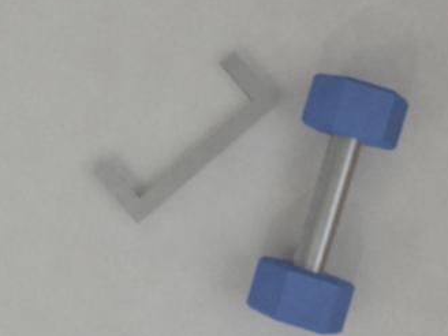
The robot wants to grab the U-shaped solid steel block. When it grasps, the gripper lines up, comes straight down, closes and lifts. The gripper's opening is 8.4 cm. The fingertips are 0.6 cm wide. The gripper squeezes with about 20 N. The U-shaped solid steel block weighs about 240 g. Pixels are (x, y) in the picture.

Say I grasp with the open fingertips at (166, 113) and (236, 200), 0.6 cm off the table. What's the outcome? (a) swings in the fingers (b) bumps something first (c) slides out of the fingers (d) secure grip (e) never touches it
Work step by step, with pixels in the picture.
Way in: clear.
The fingers overlap it by 0.4 cm from their tips.
Width at the pads: 1.3 cm
Once gripped, the pads press on it head-on.
Weight: about 240 g
Center of mass: (194, 147), 0.9 cm horizontally from the middle of where it's gripped
The pads can hold that.
Answer: d
